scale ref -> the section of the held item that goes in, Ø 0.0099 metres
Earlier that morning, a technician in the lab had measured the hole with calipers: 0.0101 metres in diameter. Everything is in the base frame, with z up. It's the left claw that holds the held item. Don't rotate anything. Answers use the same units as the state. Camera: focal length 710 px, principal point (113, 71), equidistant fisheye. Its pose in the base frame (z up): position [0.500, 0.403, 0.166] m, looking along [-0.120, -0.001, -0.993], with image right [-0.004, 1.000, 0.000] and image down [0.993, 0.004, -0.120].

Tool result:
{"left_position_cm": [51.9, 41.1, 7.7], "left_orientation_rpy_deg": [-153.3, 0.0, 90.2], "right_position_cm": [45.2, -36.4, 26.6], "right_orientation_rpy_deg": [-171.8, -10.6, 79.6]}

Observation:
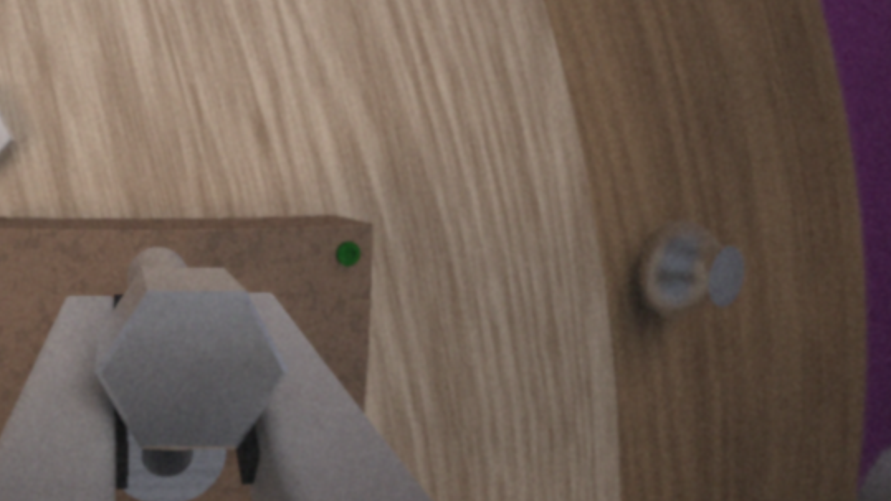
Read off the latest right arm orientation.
[-171.8, -10.6, 79.6]
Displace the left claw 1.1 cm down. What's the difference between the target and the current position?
[0.0, 0.0, -1.1]
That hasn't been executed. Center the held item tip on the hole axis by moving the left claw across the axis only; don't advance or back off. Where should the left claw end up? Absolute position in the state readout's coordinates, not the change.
[55.8, 41.4, 7.7]
